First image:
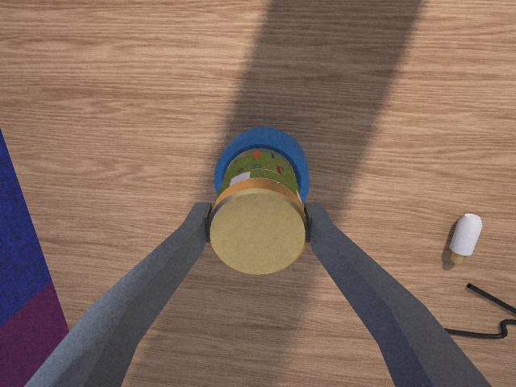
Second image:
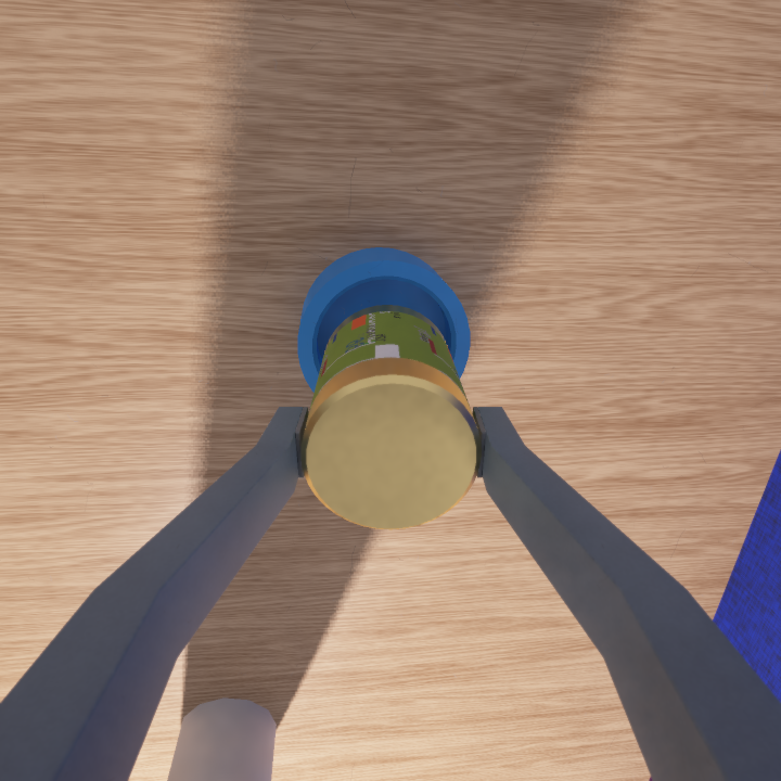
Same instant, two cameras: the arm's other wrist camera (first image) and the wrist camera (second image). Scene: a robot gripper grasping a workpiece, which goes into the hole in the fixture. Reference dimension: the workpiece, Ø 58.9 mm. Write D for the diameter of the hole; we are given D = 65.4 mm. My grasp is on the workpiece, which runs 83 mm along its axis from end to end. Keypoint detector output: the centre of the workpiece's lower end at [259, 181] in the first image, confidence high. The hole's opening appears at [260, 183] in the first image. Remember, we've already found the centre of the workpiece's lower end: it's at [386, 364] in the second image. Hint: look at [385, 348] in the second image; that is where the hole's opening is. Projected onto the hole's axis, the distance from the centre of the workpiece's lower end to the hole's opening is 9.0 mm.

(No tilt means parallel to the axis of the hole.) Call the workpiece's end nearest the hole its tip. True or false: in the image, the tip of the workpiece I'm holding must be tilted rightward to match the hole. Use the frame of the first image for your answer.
True
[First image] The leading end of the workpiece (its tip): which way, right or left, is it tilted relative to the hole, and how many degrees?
Left, 5°
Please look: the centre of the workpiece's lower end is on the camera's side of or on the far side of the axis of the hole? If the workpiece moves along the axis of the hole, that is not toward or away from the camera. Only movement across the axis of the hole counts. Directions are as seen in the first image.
camera's side
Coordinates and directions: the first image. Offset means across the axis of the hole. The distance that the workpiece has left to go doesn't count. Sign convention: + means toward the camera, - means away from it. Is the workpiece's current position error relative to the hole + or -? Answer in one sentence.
The error is +.
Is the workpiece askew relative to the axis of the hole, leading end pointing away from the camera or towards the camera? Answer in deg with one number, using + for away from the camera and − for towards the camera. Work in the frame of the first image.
+1
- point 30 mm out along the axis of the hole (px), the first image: [257, 198]
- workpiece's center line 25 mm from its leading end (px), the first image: [259, 194]
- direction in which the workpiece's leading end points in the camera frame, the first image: [0.02, -0.42, 0.91]
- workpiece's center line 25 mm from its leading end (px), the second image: [388, 387]
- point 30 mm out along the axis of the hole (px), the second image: [392, 372]
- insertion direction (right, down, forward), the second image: [-0.11, -0.42, 0.90]
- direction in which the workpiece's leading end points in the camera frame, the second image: [-0.02, -0.42, 0.91]
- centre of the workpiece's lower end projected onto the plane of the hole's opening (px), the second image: [385, 358]
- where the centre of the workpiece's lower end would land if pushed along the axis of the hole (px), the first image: [261, 177]
